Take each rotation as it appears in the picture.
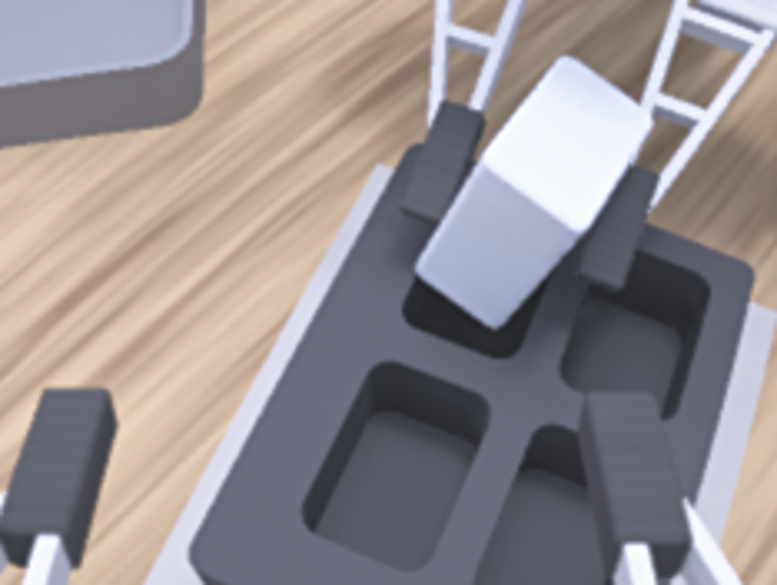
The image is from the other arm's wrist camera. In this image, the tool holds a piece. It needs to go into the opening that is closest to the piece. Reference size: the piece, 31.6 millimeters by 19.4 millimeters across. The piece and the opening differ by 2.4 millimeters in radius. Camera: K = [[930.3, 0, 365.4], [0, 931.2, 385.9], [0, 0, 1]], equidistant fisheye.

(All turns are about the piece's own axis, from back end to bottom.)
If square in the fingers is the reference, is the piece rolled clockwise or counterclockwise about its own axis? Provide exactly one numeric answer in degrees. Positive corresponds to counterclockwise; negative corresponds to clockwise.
-9
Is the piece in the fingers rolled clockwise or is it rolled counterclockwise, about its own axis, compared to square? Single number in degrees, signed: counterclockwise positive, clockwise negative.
-9
